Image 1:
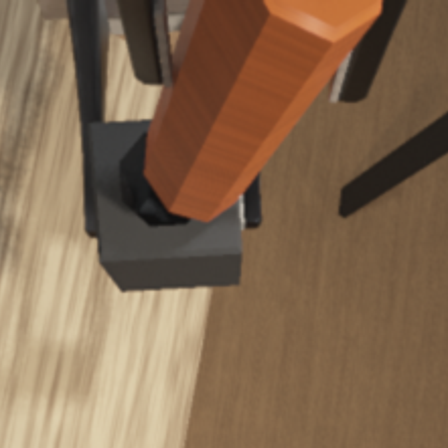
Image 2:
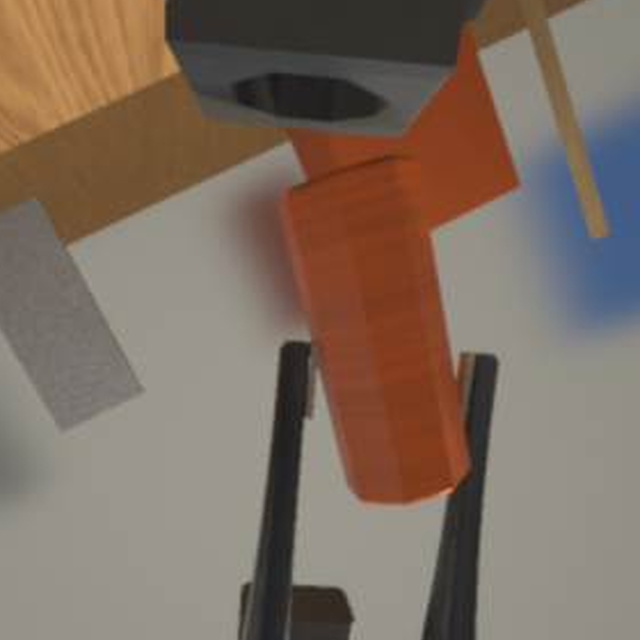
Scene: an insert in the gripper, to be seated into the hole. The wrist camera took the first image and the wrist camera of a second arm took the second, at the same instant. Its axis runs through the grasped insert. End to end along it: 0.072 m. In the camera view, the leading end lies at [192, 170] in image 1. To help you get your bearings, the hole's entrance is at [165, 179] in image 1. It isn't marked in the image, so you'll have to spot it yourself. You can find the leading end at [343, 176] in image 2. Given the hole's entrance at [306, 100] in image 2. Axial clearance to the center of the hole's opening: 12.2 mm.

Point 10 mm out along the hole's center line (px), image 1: [160, 161]
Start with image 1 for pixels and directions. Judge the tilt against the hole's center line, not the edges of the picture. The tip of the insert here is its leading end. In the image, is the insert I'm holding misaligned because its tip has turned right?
No
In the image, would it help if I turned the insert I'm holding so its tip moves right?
Yes
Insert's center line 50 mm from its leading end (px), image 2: [390, 399]
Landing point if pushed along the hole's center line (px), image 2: [351, 111]
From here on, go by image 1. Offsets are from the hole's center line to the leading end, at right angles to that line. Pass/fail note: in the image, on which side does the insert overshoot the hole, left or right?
Right
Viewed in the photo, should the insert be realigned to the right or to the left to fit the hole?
Left
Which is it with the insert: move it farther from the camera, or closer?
Move it farther from the camera, 5.6 mm.
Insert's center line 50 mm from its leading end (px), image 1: [260, 38]
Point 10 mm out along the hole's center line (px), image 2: [300, 156]
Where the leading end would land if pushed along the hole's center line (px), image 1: [194, 191]
